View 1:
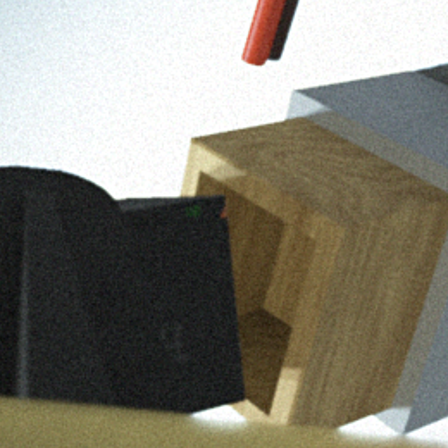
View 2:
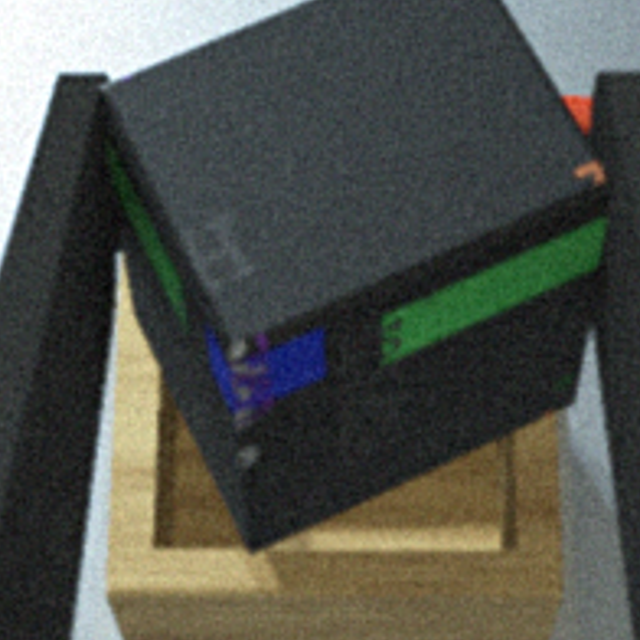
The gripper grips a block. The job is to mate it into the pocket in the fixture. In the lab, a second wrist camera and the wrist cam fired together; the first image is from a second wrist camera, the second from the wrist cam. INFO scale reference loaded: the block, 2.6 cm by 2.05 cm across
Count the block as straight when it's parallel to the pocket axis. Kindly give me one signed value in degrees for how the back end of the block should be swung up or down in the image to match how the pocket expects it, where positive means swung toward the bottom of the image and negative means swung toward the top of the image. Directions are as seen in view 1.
+3°
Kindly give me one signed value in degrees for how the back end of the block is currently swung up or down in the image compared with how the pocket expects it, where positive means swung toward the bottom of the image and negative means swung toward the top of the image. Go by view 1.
-3°
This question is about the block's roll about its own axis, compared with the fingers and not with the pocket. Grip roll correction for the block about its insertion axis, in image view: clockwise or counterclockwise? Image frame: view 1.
clockwise
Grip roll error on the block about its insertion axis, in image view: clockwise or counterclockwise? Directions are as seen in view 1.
counterclockwise
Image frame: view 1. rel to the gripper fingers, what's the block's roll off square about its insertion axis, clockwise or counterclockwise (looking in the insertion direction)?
counterclockwise
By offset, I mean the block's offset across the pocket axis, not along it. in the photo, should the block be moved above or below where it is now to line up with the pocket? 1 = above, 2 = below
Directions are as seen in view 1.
2
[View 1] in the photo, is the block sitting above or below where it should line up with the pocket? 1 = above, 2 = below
1
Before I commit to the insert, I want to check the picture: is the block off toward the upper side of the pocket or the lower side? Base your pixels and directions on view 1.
It's off toward the upper side in the picture.
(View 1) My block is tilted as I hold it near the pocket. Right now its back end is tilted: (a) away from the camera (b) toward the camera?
a
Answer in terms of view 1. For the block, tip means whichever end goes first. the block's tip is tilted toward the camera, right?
yes
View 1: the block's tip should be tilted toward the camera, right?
no
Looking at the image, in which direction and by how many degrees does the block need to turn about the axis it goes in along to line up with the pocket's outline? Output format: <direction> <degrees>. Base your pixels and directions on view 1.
clockwise 26
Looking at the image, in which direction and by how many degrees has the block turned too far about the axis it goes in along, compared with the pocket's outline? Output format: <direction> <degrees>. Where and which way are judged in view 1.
counterclockwise 26
